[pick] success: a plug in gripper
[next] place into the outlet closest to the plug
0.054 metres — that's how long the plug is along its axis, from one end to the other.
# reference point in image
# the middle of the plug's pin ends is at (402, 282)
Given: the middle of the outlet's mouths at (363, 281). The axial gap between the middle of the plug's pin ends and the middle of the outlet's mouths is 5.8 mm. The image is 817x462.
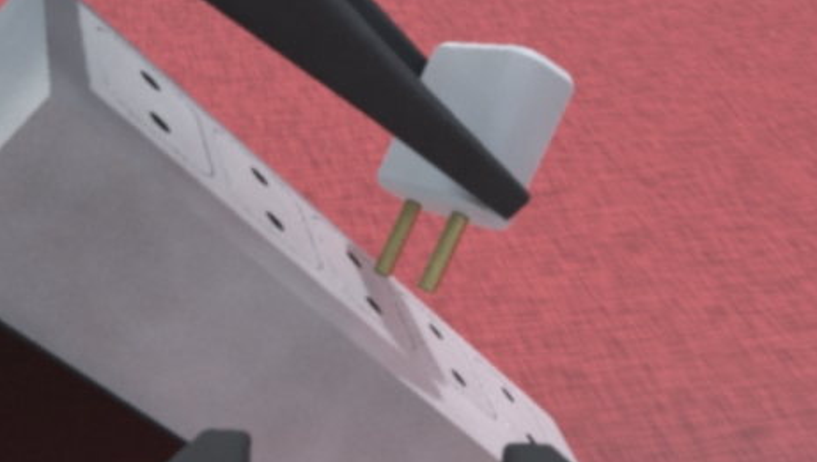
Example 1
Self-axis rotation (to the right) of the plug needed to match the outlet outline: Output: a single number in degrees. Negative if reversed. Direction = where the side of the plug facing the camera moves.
-1
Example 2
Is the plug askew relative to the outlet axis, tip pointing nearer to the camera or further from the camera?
Nearer
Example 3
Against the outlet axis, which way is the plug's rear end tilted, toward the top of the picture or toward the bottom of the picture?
Up
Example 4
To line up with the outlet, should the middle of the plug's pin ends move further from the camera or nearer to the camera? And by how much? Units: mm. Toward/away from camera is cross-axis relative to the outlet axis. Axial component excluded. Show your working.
Tip at (402, 282), outlet at (363, 281)
Gap along the axis ≈ 5.8 mm
Pushed straight in, it lands at (383, 299)
Its miss has a component of 3.7 px further from the camera
Scale that way ≈ 0.93 px/mm
Offset = 3.7 / 0.93 = 4.0 mm
=> Nearer, 4.0 mm
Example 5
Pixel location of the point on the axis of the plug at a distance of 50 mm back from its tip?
(496, 79)
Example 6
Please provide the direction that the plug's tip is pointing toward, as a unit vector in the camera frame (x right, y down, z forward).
[-0.42, 0.90, 0.09]
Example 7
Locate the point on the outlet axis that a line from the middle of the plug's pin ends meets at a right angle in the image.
(382, 265)
